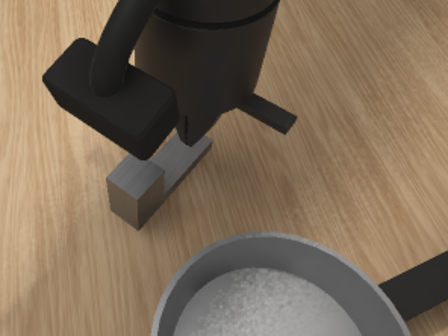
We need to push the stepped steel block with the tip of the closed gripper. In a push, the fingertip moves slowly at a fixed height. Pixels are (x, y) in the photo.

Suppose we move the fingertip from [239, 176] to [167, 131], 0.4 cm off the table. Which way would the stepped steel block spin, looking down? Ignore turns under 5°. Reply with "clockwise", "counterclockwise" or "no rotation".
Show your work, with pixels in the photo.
In the photo, it goes mostly left.
The center of mass is at [150, 180]. Projected to the push's height, it's at [150, 188].
The push's line passes above the center of mass.
Pushing left, above the center of mass, turns it counterclockwise.
Answer: counterclockwise
